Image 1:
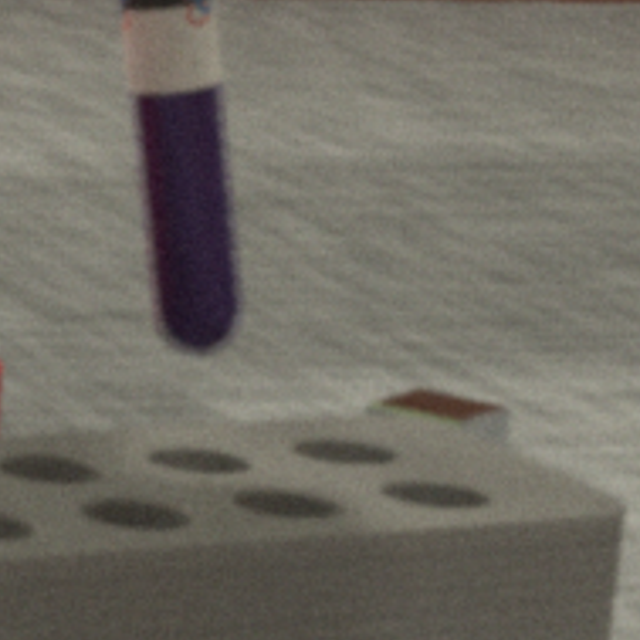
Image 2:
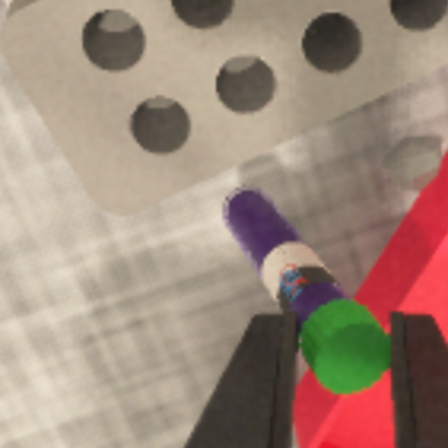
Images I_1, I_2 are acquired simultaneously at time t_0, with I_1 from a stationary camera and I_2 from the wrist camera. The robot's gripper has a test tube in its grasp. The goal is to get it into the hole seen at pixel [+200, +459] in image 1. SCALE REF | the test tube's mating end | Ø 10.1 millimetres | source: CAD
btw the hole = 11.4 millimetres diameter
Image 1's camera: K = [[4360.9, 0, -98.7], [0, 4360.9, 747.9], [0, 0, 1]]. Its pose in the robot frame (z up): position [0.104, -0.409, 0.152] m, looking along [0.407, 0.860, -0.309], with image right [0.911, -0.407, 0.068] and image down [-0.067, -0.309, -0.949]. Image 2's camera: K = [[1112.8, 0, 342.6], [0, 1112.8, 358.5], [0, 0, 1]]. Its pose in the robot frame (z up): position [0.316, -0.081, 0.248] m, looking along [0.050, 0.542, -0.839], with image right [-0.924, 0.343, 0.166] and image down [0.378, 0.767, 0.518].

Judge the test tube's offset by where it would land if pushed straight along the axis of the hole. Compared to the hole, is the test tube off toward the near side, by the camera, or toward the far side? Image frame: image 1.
Toward the far side, 21.1 mm.
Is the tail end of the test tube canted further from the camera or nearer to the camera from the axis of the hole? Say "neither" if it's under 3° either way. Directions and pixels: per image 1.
neither
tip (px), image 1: [203, 354]
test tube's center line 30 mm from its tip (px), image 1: [175, 86]
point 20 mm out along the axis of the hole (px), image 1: [217, 274]
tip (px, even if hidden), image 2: [241, 202]
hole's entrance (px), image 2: [245, 85]
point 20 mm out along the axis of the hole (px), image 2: [256, 120]
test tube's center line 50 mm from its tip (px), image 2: [328, 322]
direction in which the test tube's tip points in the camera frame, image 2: [-0.35, -0.50, 0.80]
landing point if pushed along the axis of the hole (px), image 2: [238, 188]
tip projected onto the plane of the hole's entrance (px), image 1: [197, 413]
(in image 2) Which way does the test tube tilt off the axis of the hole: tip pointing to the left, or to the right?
left
